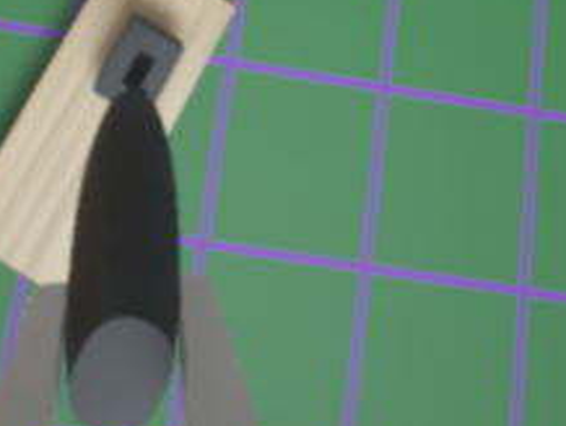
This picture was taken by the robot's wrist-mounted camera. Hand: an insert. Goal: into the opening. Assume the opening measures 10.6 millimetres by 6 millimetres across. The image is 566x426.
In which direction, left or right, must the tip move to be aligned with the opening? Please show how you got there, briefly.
Tip at [129, 103], opening at [138, 70]
Gap along the axis ≈ 26.7 mm
Pushed straight in, it lands at [131, 74]
Its miss has a component of 6.5 px left
Scale that way ≈ 3.21 px/mm
Offset = 6.5 / 3.21 = 2.0 mm
=> right
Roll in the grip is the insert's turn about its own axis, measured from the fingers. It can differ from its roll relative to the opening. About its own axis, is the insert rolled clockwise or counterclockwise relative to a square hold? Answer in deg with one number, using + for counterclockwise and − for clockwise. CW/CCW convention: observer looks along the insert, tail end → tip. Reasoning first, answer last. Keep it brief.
Across its tip, its midline runs from [120, 98] to [138, 107]
Square in the fingers, that would run from [119, 103] to [139, 102]
So it's rolled about 28° clockwise
=> -28
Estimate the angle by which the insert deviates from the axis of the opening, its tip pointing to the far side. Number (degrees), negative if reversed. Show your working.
If it were straight, the insert would be seen about 17° from end-on
It's seen about 24° from end-on
Its tail end leans 24 - 17 = 7° to the far side, so its tip points to the near side
=> -7
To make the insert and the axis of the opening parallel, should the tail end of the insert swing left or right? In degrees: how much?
left, 1 degree
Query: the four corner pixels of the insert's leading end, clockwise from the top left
[129, 81], [147, 90], [129, 124], [111, 115]
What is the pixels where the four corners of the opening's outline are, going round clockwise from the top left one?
[139, 49], [155, 59], [137, 92], [121, 82]
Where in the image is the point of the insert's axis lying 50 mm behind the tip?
[125, 221]
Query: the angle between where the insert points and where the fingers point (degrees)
9 degrees
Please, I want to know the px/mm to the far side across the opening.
3.5
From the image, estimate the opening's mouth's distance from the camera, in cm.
24.2 cm
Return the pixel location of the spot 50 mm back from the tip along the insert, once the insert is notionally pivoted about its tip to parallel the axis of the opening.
[122, 186]
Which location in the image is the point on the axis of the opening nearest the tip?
[137, 99]
